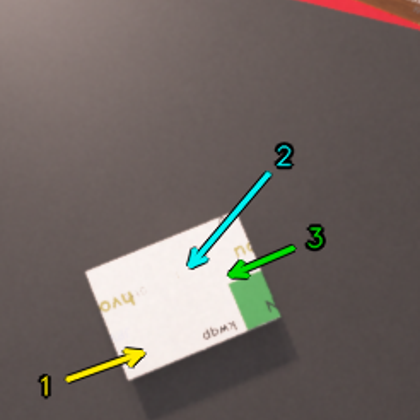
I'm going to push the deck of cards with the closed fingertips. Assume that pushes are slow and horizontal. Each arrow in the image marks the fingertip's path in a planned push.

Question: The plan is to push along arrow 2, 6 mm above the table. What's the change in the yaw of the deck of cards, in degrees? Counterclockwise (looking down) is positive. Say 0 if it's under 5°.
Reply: 7
